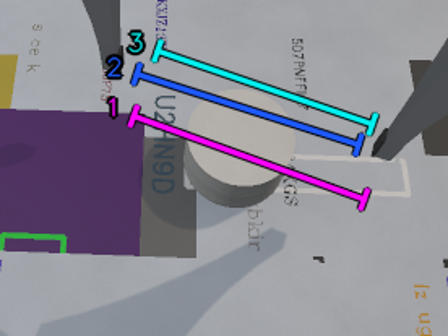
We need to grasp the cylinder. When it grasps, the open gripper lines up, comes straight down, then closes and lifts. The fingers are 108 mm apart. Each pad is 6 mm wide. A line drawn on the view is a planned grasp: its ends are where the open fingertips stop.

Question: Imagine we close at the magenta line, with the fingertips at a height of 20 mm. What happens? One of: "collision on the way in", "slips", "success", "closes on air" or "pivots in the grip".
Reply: success
